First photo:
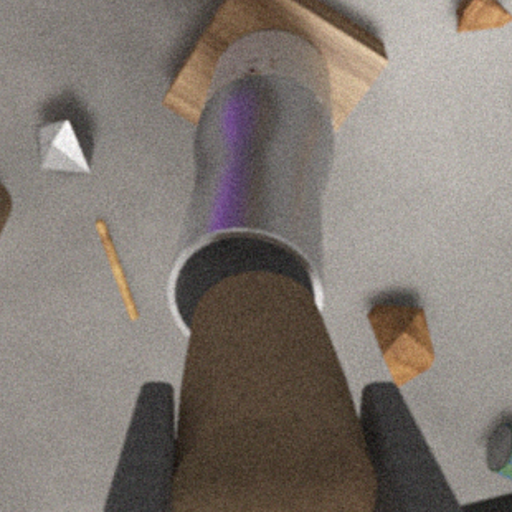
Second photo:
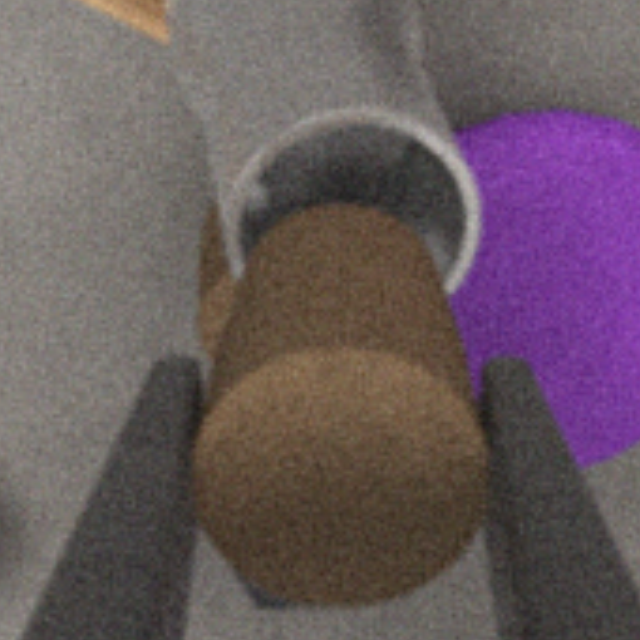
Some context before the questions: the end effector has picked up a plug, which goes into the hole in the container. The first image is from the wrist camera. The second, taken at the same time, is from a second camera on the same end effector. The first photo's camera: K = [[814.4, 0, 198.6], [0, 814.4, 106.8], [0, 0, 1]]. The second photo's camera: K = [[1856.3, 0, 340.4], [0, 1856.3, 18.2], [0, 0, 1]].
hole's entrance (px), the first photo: [244, 298]
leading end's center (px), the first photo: [256, 325]
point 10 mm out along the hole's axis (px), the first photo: [240, 328]
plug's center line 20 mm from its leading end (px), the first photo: [264, 401]
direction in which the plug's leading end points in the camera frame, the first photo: [0.00, -0.39, 0.92]
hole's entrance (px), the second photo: [353, 230]
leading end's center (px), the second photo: [340, 297]
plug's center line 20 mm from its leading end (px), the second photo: [340, 383]
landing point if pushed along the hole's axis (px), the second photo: [328, 251]
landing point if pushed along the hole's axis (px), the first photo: [260, 288]

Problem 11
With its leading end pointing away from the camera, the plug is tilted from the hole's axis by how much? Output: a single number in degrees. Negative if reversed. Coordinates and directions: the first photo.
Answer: 0

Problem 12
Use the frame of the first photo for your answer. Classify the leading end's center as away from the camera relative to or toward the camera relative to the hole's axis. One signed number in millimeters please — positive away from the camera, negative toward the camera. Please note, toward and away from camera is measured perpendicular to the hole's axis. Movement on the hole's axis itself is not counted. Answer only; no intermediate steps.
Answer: -2.9

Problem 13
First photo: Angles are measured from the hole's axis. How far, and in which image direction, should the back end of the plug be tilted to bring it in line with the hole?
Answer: 7° to the left

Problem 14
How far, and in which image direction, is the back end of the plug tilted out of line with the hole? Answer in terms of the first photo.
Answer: 7° to the right
